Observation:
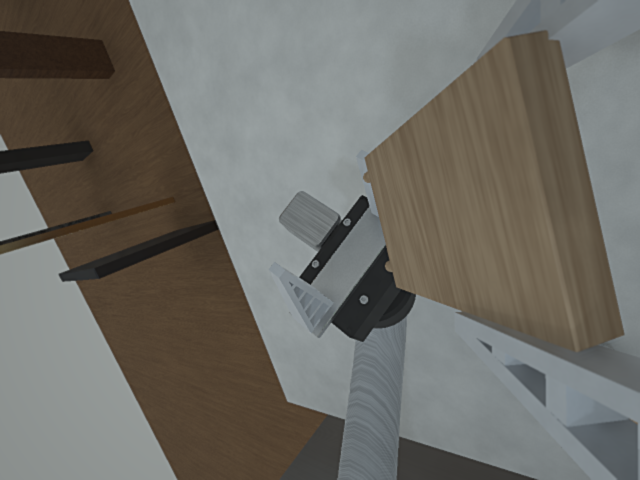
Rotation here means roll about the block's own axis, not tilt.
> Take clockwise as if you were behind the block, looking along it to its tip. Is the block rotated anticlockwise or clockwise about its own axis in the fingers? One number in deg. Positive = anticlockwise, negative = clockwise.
14
